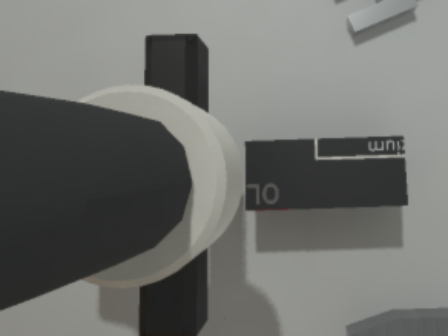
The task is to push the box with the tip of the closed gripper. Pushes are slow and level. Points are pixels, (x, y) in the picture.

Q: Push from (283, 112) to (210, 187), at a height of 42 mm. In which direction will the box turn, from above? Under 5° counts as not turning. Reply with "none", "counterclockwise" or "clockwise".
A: counterclockwise
